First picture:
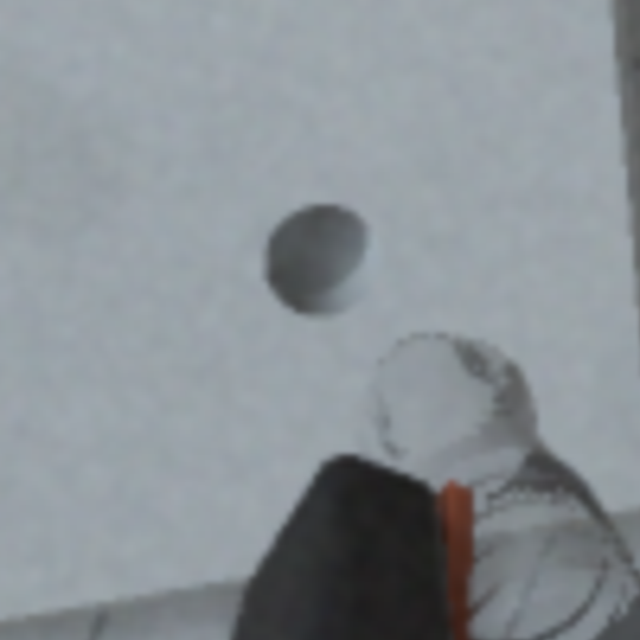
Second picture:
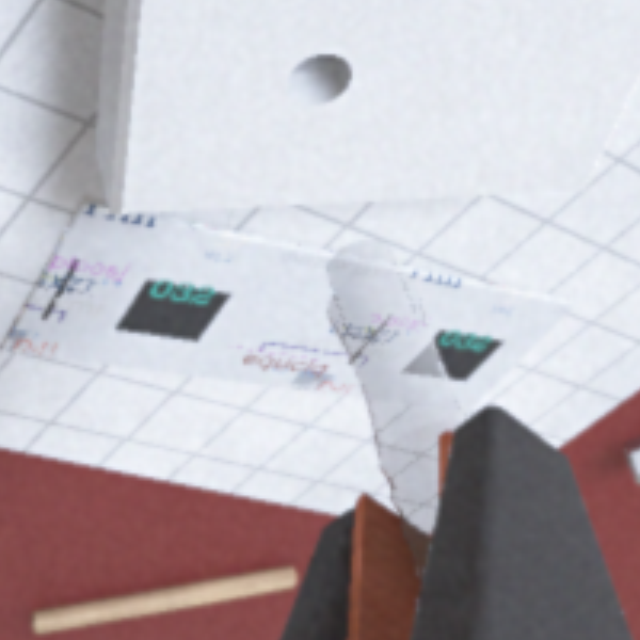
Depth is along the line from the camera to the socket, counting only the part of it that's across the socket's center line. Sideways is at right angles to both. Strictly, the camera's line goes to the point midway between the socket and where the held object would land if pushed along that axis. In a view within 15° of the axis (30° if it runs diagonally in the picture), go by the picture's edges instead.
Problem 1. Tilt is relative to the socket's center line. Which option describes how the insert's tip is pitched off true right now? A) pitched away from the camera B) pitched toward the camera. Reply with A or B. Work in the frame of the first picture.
A

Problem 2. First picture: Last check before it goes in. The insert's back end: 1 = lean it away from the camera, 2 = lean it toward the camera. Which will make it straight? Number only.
1

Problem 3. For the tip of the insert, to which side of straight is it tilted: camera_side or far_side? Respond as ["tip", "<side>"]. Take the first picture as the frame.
["tip", "far_side"]

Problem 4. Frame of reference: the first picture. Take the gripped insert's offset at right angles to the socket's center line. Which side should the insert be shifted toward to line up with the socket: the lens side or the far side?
the lens side

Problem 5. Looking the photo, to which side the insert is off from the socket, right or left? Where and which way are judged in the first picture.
Right
